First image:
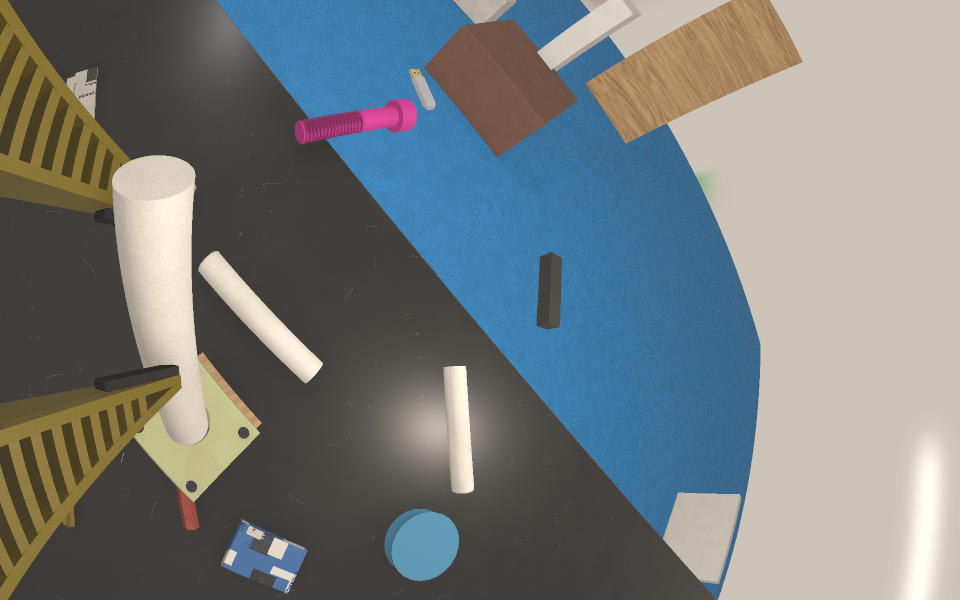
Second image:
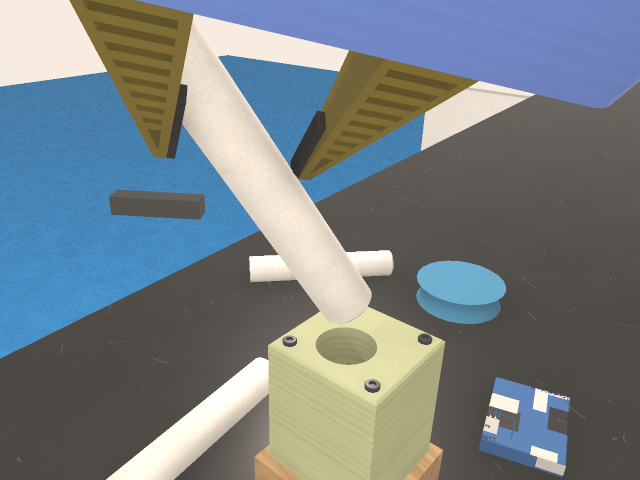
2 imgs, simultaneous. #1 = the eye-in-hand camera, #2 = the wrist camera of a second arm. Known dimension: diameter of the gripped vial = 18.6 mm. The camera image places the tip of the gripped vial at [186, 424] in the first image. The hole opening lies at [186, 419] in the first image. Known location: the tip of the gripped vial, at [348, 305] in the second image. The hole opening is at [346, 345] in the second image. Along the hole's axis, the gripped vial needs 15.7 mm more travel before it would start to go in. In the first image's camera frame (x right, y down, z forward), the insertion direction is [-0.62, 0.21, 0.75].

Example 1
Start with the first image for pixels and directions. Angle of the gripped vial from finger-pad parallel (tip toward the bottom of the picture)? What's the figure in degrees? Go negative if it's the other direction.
+44.0
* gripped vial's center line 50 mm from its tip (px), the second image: [272, 195]
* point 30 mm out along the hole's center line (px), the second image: [350, 272]
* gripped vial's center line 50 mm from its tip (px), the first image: [167, 345]

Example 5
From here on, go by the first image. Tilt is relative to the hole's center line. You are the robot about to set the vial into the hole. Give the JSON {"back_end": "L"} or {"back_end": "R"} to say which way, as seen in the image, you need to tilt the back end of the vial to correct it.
{"back_end": "R"}

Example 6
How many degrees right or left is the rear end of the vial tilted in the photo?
4.3° left.
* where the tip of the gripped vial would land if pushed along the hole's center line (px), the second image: [346, 342]

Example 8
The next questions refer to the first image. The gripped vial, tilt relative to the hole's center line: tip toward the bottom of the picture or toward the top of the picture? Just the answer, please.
down
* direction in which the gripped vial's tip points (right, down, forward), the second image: [0.49, 0.73, 0.48]
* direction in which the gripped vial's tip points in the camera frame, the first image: [-0.47, 0.69, 0.55]
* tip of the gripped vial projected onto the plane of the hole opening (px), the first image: [190, 421]
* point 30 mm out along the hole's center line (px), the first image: [178, 426]

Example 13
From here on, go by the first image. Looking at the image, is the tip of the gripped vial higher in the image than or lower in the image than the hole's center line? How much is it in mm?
0 mm
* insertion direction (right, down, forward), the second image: [-0.03, 0.90, 0.44]

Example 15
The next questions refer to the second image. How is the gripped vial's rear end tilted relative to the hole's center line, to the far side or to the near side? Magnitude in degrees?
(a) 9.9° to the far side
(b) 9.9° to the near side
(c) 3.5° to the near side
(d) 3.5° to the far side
b
